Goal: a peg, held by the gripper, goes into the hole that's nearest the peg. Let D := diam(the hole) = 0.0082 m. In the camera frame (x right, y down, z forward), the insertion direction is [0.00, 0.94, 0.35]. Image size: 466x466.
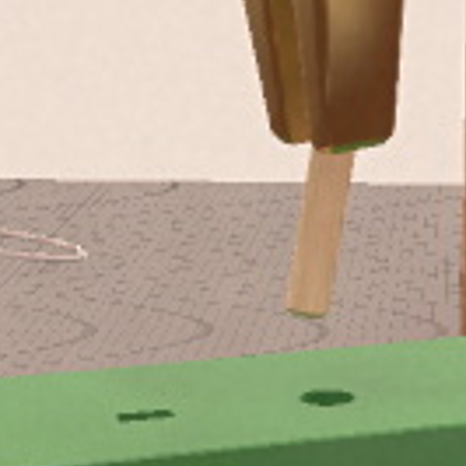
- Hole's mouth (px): [326, 397]
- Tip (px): [305, 315]
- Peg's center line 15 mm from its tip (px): [323, 211]
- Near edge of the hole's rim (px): [327, 405]
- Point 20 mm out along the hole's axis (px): [326, 262]
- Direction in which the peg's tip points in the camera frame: [-0.17, 0.95, 0.25]
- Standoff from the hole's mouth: 12.8 mm
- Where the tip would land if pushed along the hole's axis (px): [306, 401]
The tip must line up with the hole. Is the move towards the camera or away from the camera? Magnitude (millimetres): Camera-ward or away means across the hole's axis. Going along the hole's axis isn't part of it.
2.1 mm away
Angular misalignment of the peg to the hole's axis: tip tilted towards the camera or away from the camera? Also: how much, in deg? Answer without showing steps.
6° towards
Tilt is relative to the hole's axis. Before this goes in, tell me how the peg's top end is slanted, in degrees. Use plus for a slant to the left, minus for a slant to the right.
-10°
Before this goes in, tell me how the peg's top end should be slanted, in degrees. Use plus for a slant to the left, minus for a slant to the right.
+10°
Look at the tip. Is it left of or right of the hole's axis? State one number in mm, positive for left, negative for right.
+3.0
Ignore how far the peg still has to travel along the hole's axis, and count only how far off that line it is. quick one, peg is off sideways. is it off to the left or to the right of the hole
to the left
